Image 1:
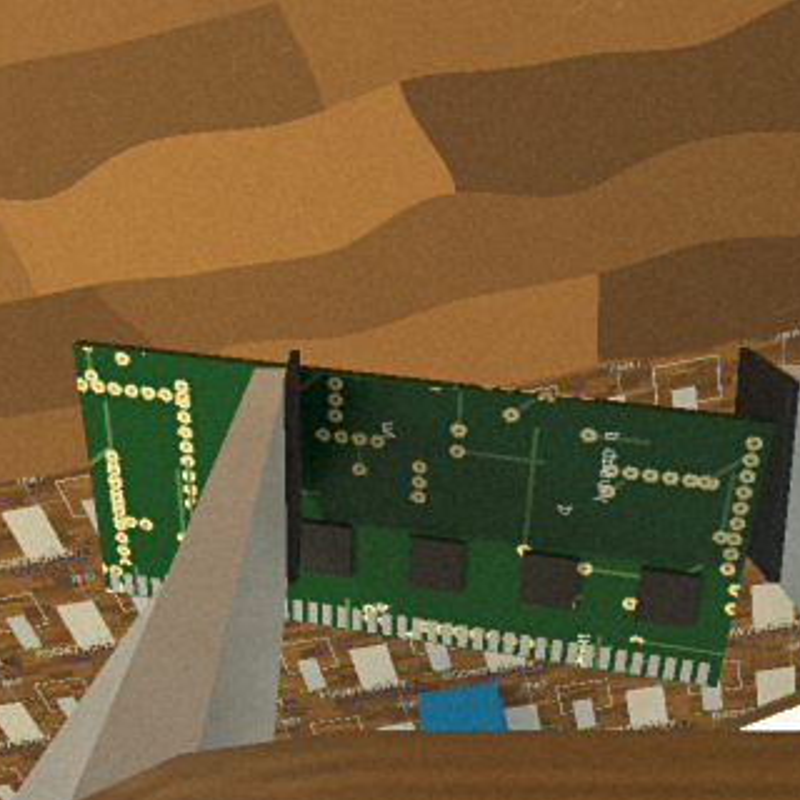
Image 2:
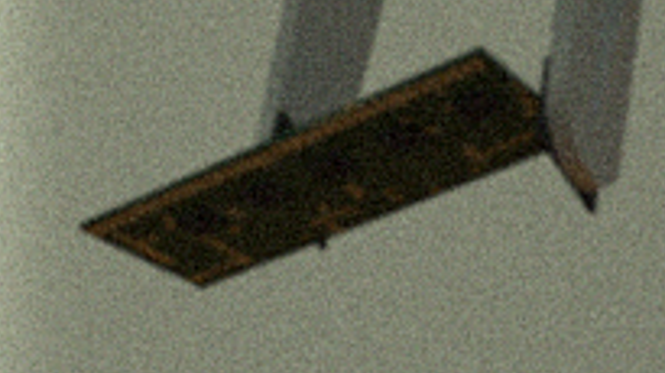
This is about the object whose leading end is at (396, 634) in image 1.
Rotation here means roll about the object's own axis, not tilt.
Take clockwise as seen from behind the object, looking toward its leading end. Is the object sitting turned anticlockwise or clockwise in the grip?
clockwise
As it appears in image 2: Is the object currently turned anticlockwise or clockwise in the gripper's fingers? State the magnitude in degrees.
anticlockwise, 13 degrees
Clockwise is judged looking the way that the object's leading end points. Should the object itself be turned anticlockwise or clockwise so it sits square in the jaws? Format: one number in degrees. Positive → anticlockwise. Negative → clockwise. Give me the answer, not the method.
13
